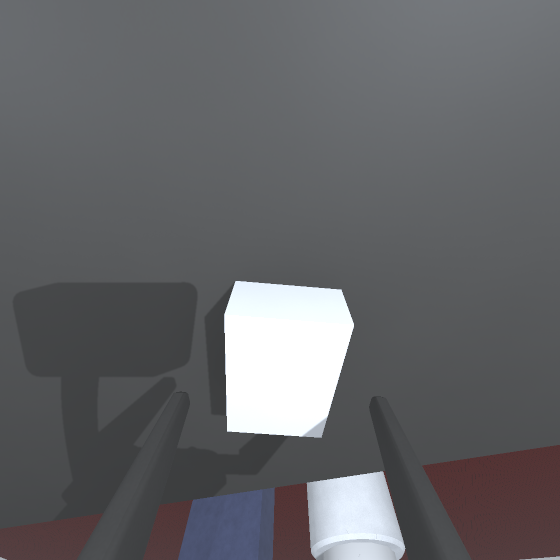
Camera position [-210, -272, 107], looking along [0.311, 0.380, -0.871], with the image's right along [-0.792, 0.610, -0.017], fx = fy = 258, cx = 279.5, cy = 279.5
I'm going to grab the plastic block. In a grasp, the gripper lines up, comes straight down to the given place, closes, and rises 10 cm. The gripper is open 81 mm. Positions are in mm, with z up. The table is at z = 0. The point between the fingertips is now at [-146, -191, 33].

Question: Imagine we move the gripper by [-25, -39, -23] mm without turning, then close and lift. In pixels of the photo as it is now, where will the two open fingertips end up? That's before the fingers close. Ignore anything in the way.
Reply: [178, 282] and [363, 286]

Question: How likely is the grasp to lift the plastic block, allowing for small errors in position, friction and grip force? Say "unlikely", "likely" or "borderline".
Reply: unlikely
